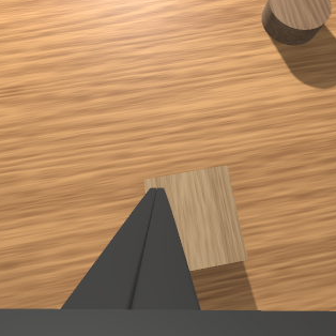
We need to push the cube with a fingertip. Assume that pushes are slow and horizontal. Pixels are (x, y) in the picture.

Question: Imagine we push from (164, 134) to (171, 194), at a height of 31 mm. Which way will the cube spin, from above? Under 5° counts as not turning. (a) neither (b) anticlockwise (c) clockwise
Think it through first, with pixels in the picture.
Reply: In the picture, it goes mostly down.
The center of mass is at (191, 216).
The push's line passes left of the center of mass.
Pushing down, left of the center of mass, turns it counterclockwise.
Answer: b
